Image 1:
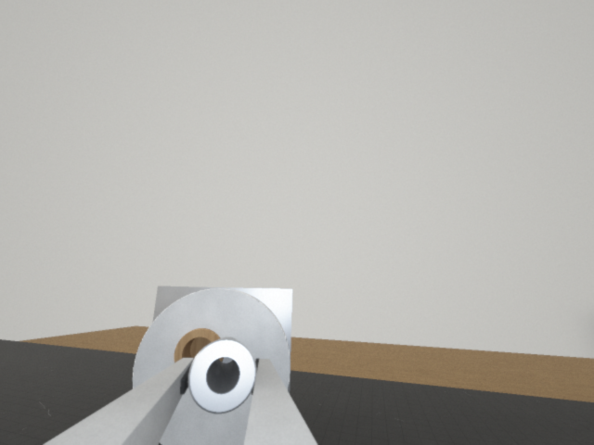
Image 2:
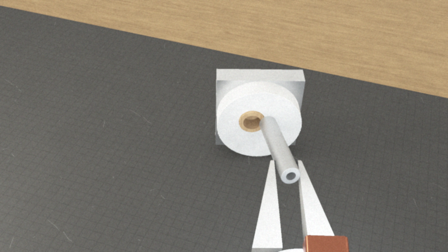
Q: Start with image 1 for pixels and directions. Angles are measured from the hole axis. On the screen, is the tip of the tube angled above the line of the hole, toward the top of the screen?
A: No

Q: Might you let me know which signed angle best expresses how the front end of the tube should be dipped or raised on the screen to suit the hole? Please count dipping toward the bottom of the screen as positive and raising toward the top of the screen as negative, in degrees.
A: -8°

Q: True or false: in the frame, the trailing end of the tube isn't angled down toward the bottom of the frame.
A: True

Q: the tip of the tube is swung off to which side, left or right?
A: left

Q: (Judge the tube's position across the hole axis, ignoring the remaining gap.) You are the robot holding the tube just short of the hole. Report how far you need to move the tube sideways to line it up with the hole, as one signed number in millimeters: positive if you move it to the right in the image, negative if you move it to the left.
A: -20.8 mm

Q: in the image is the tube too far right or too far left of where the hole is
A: too far right
